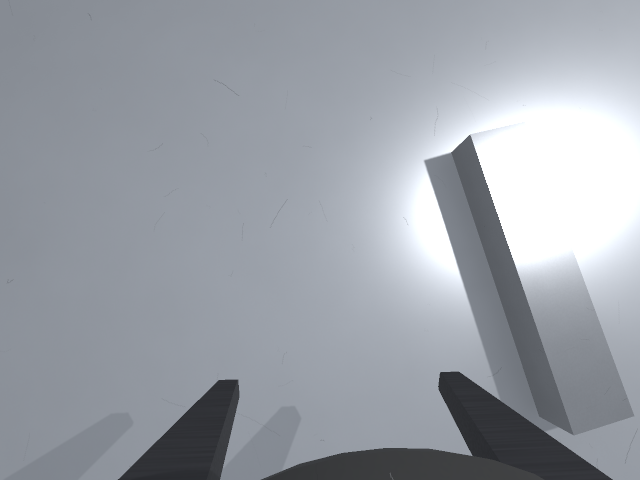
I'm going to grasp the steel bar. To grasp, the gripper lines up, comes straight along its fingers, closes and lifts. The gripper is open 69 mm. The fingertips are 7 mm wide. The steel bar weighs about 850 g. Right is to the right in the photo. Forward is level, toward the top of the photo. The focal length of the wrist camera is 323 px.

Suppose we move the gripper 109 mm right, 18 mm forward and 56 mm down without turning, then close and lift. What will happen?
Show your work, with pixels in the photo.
Open fingertips: [467, 317] and [591, 313]
Their height above the table: 6 mm
Way in: clear.
The fingers overlap it by 20 mm from their tips.
Width at the pads: 34 mm
Once gripped, the pads press on it about 5° from head-on.
Weight: about 850 g
Center of mass: [532, 268]
That's more twist than the pads can resist.
Answer: It swings in the fingers, since they grip too far from its center of mass.
